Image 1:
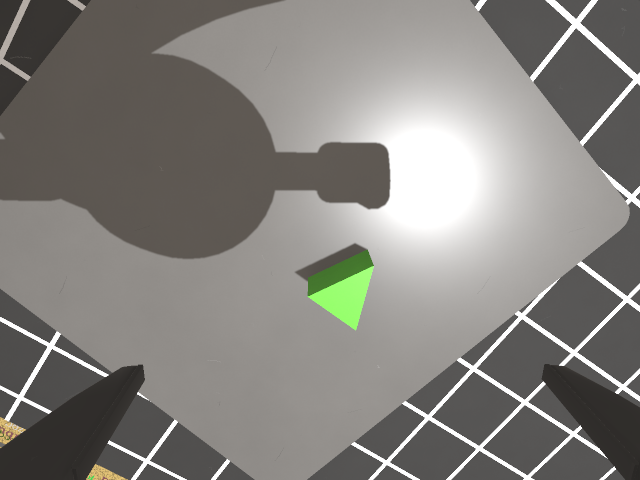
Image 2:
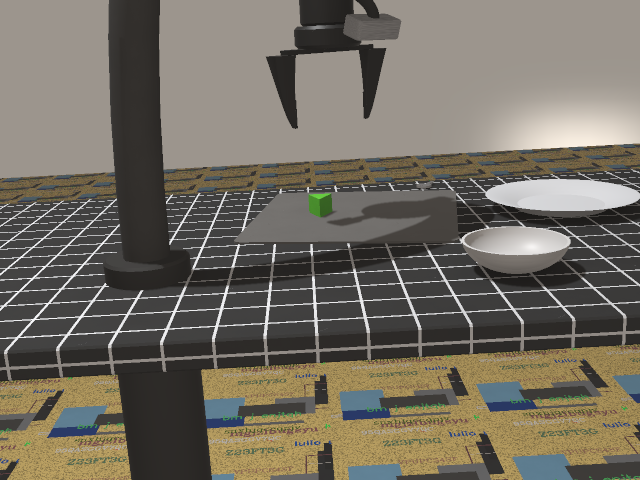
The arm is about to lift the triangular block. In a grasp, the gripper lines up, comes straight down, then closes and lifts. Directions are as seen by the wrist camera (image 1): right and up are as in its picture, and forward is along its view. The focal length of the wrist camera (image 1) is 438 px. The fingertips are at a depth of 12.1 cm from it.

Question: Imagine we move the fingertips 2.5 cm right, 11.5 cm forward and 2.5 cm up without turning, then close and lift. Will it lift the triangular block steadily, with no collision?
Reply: No
